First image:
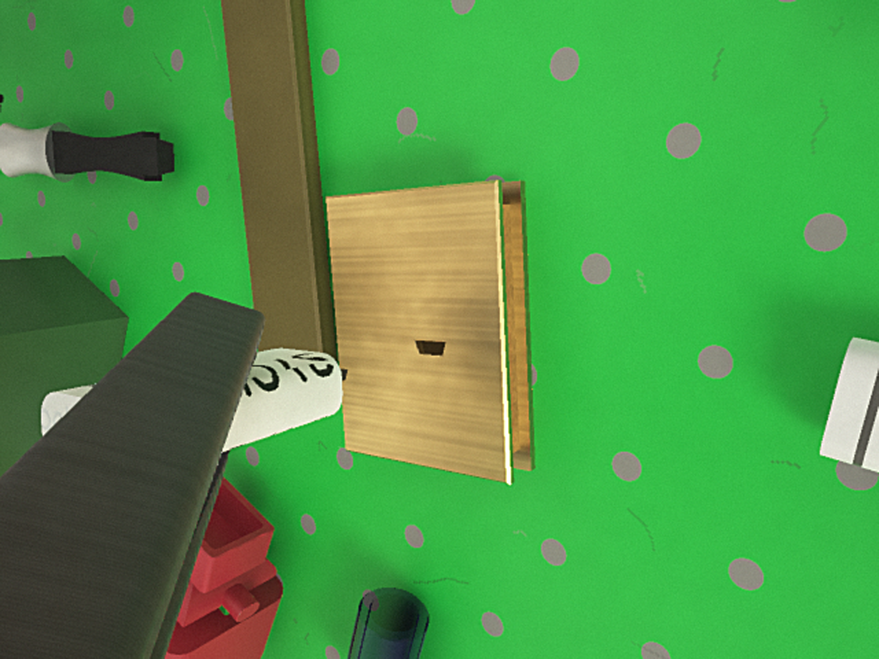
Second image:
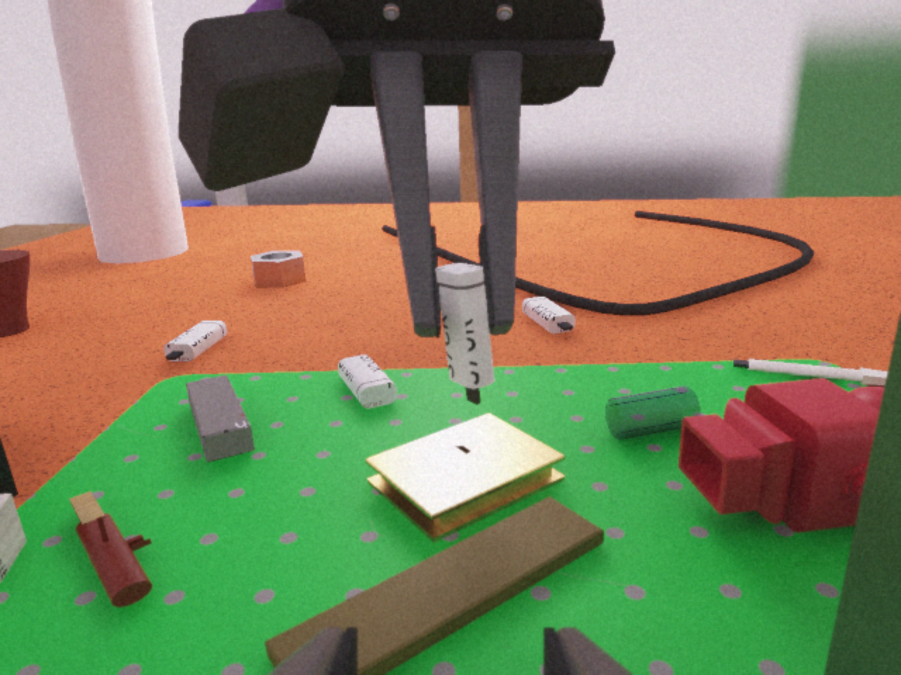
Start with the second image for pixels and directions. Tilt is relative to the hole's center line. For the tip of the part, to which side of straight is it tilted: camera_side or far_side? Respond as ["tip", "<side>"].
["tip", "camera_side"]
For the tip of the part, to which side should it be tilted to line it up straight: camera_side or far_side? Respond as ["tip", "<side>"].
["tip", "far_side"]
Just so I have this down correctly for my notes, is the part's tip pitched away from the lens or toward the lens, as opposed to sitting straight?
Toward
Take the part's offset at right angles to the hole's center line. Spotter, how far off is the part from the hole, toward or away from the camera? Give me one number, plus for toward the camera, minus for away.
+3.4 mm
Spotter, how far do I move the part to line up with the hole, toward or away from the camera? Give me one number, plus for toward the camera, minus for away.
-3.4 mm
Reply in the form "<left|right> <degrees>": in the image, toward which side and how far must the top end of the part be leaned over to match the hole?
right 4.6
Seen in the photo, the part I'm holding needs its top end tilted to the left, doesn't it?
No
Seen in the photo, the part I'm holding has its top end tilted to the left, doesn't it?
Yes
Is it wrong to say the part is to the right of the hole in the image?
No
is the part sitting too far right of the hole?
yes
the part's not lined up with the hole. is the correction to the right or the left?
to the left
